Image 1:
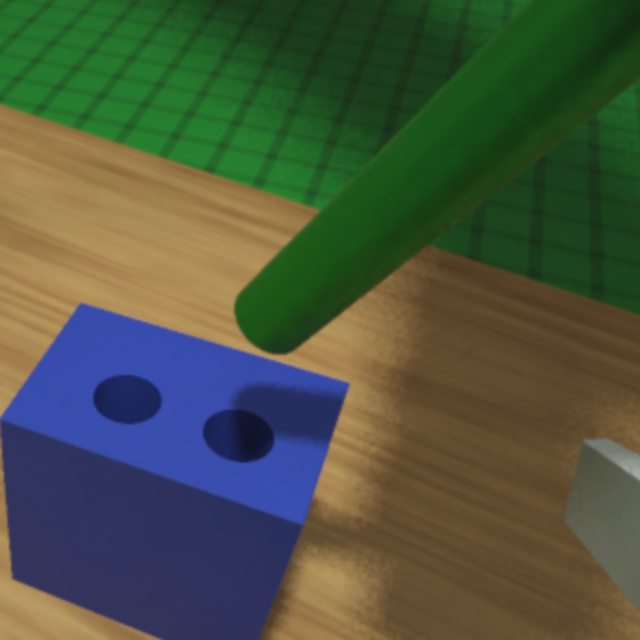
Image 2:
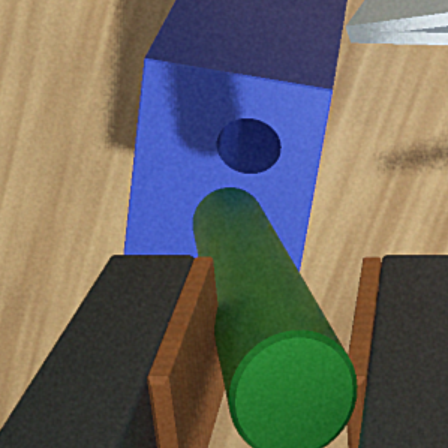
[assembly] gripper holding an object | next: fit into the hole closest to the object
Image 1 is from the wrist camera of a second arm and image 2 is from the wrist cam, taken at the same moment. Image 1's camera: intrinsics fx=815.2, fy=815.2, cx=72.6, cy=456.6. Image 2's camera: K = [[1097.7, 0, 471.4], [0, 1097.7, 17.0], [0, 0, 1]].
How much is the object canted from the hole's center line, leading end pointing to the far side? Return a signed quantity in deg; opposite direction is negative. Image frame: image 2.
+25.9
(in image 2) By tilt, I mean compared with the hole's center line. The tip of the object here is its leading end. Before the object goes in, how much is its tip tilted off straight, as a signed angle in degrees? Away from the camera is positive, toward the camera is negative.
+25.9°
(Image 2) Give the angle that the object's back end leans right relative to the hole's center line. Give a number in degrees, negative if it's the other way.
+6.6
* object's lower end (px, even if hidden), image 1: (267, 320)
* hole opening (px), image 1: (238, 435)
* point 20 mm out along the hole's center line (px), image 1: (260, 346)
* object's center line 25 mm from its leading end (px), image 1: (381, 219)
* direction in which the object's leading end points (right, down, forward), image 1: [-0.33, 0.33, 0.88]
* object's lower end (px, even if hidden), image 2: (228, 221)
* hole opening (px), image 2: (249, 146)
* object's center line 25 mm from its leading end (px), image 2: (239, 252)
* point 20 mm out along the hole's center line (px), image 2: (232, 204)
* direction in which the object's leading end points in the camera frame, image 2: [-0.28, 0.00, 0.96]
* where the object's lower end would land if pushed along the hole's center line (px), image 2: (249, 146)
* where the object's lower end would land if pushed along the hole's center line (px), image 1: (238, 435)
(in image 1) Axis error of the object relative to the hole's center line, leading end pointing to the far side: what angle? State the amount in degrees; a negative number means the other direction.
+13.0
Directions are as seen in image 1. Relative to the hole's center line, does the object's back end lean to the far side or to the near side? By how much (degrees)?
13.0° to the near side
